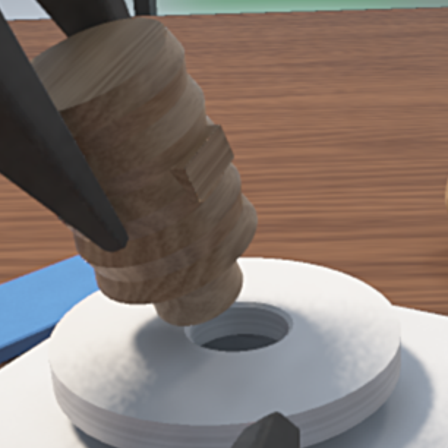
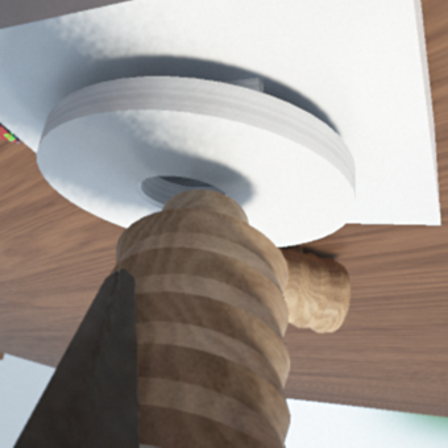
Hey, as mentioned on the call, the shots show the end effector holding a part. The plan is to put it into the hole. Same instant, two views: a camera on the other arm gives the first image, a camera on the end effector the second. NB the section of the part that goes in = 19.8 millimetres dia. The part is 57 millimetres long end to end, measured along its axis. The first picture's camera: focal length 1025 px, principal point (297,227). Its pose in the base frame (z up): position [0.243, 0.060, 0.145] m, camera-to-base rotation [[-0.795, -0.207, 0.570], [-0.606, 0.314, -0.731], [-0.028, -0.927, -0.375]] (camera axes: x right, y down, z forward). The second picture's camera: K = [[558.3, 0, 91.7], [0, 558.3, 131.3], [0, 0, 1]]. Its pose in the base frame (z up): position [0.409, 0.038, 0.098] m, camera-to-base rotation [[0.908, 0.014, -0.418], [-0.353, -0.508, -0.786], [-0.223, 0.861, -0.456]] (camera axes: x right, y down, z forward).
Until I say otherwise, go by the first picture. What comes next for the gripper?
Swing the part's rear end 18.5° right and 11.8° farther from the camera, pivoting on its tip. Shift the part 7 mm right and 2 mm closer to the camera. Then guide it straight in.
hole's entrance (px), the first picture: (239,325)
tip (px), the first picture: (201,295)
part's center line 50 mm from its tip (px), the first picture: (98,95)
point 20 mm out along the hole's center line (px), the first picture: (234,237)
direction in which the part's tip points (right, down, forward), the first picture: [0.32, 0.77, 0.55]
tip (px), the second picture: (204,219)
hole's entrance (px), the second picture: (182,196)
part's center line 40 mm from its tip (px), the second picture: (183,389)
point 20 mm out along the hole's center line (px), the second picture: (169,278)
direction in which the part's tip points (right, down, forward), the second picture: [0.24, -0.62, 0.75]
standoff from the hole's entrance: 7 mm
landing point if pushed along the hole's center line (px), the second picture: (208,192)
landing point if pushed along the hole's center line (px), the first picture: (203,323)
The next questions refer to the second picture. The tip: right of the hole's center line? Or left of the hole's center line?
right
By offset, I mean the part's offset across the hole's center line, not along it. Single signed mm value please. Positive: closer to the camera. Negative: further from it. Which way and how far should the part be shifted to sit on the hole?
-5
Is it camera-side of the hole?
Yes.
